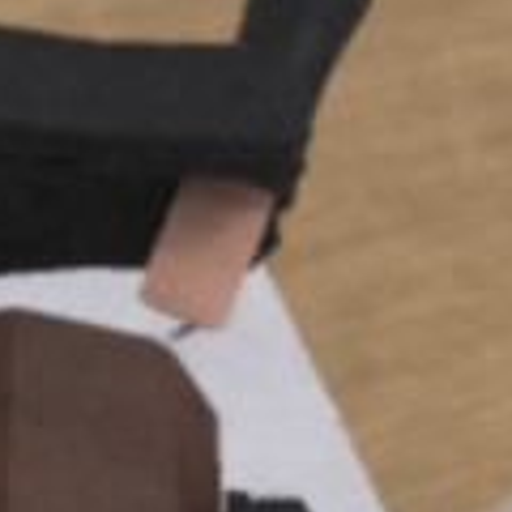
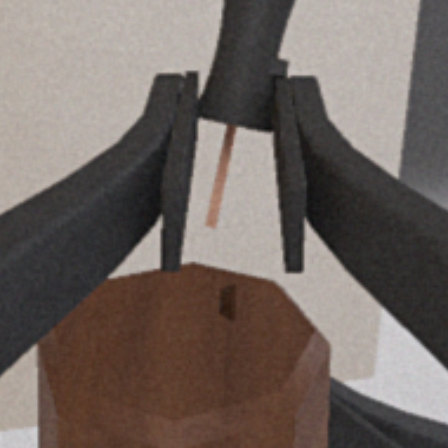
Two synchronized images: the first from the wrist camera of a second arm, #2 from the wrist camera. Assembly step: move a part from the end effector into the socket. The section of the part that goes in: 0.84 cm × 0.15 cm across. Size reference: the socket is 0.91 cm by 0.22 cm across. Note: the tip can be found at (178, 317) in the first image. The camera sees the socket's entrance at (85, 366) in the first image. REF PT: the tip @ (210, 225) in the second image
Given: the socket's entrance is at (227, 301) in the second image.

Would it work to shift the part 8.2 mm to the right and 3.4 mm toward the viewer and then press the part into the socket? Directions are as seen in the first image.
No. That move goes the wrong way. Tilt the part's rear end 22° to the left and 10° away from the viewer, pivoting on its tip. Shift the part 8.2 mm to the left and 3.4 mm toward the viewer. Then slide it straight in.
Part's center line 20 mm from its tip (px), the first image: (255, 125)
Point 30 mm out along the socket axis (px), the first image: (89, 79)
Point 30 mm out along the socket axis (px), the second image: (232, 81)
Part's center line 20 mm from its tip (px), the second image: (240, 84)
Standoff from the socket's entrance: 6.4 mm
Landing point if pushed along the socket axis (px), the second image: (209, 267)
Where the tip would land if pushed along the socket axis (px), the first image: (180, 383)

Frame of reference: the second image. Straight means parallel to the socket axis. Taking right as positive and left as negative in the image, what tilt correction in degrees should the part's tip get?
11°

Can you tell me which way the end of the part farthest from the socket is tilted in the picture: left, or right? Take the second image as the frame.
Right
